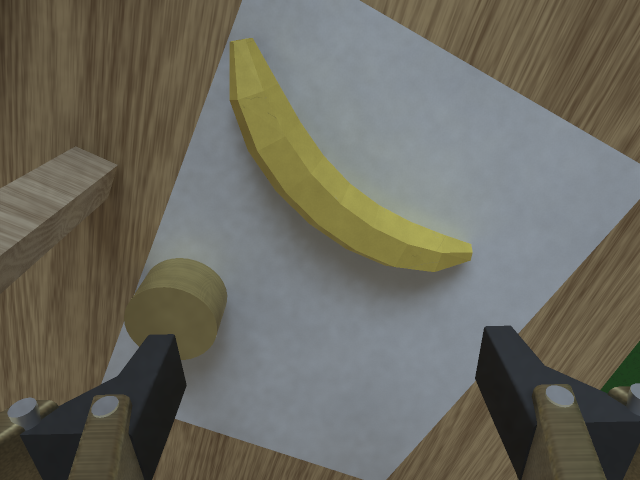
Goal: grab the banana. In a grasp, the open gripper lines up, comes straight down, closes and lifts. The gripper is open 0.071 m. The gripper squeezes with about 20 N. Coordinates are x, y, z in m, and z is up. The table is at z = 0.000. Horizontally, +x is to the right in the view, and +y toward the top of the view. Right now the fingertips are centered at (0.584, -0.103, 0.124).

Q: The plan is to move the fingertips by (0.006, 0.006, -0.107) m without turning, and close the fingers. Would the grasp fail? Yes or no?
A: Yes
